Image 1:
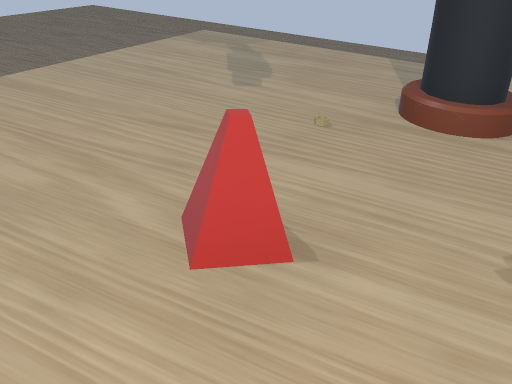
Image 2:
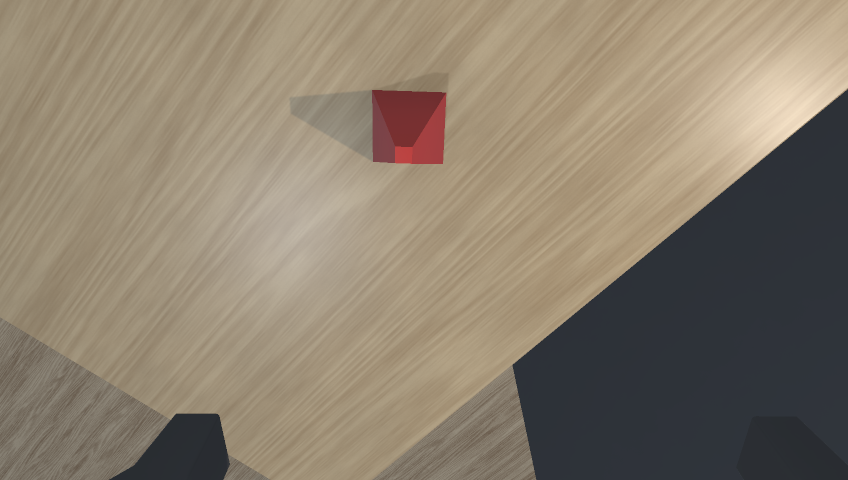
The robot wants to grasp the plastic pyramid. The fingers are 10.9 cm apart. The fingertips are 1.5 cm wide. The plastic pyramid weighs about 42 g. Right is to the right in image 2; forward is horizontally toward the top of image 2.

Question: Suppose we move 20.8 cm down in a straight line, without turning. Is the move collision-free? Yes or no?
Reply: Yes
